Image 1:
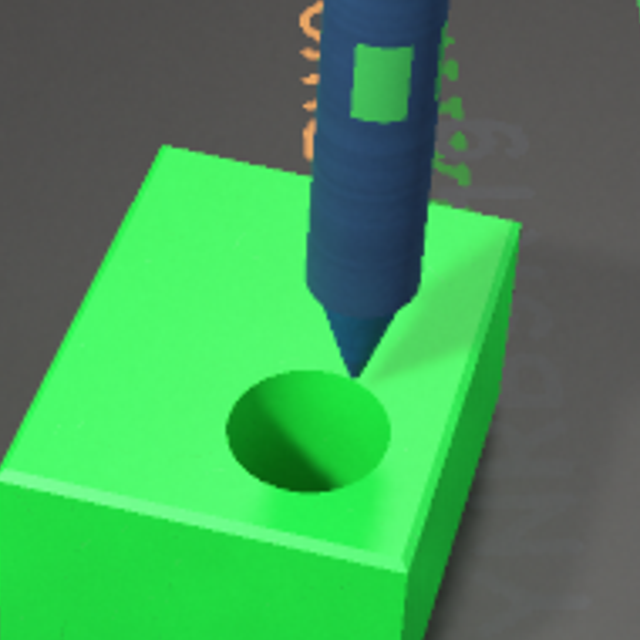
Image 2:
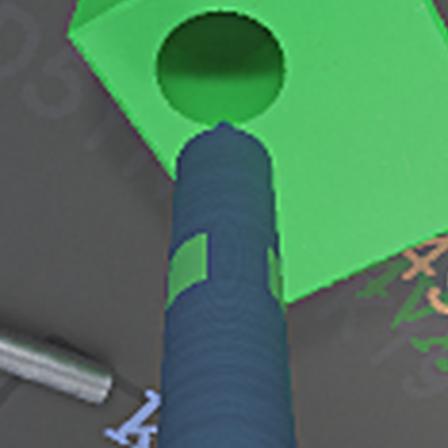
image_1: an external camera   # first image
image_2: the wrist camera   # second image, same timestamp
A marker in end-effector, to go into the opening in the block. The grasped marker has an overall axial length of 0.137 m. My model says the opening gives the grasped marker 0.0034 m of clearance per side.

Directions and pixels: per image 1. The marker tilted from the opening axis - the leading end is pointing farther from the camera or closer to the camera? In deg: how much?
0°

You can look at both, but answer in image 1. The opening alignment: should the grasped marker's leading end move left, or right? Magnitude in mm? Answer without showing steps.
left, 5.7 mm

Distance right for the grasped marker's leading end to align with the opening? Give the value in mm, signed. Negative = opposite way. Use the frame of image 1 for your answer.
-5.7

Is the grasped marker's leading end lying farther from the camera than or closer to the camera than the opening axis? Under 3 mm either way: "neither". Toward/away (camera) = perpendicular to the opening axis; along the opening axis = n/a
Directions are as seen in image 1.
farther
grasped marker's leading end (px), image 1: (354, 375)
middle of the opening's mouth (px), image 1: (308, 430)
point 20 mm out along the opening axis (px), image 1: (316, 327)
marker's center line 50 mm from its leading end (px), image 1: (377, 102)
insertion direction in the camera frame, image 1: [-0.12, 0.79, 0.60]
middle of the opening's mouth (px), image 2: (220, 69)
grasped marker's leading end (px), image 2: (223, 123)
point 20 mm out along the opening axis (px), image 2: (220, 113)
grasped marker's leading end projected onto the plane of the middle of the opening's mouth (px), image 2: (223, 114)
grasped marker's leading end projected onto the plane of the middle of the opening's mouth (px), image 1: (352, 395)
